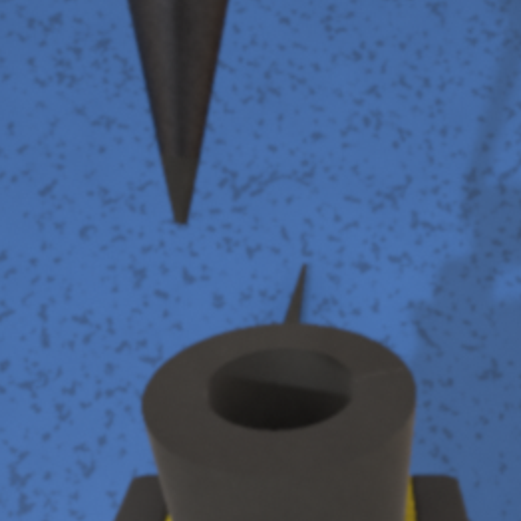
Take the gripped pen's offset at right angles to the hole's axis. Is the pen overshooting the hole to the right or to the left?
left

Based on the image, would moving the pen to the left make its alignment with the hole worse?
Yes

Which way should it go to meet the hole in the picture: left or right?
Right

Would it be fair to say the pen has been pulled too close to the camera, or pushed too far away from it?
pushed

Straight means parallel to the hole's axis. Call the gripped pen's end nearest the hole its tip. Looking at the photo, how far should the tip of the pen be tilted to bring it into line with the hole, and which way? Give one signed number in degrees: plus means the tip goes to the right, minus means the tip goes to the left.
9°

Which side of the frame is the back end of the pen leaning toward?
Right

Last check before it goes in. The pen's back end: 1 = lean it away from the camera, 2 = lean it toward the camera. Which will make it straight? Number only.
2
